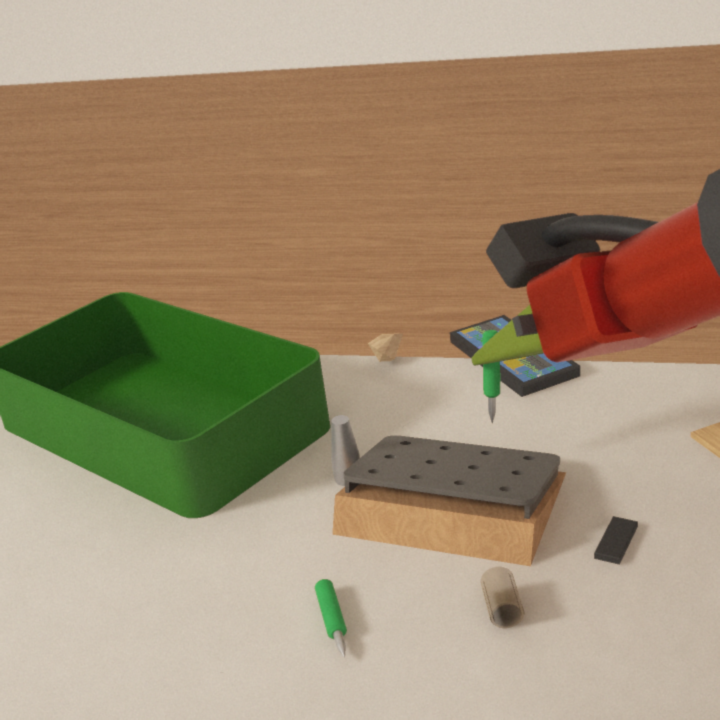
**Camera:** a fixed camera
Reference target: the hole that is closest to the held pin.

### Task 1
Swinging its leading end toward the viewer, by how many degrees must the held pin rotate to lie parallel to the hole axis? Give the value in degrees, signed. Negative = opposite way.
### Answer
0
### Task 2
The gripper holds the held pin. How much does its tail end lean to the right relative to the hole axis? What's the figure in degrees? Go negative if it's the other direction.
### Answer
-2
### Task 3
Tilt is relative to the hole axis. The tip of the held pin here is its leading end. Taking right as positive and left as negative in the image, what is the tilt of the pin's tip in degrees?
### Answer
2°
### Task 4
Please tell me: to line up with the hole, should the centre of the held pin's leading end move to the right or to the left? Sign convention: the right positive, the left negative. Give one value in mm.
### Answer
-3.5
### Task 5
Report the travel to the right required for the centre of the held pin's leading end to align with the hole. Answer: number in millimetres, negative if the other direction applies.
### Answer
-3.5
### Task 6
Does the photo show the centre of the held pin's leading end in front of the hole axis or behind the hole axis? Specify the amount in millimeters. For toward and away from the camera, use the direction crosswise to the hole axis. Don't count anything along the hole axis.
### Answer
2.5 mm in front
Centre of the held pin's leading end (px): (492, 423)
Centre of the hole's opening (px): (486, 452)
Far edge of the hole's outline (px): (486, 450)
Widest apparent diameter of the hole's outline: 12 px
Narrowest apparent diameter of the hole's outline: 4 px
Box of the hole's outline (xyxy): [480, 450, 492, 454]
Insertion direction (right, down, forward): [0.02, 0.97, 0.26]
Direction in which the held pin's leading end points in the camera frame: [0.04, 0.97, 0.25]
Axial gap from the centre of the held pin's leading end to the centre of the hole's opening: 21.5 mm
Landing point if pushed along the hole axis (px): (491, 454)
